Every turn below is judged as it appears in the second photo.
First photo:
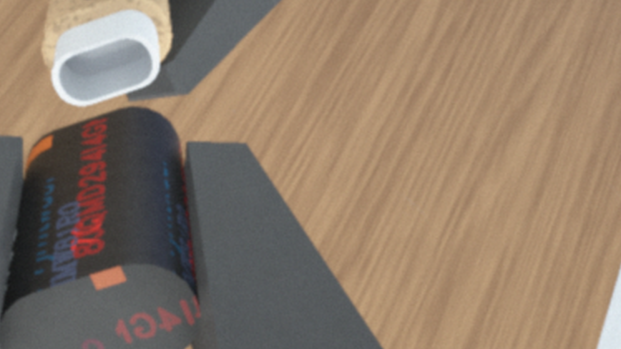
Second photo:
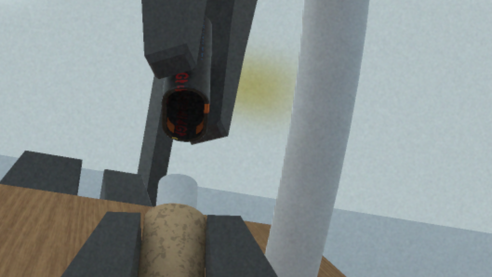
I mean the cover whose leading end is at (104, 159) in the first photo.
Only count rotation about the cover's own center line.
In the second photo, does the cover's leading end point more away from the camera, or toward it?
Toward
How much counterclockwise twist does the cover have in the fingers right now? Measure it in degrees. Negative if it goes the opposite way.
-22
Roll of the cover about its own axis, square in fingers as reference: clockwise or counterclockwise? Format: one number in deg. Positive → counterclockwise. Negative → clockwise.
-22
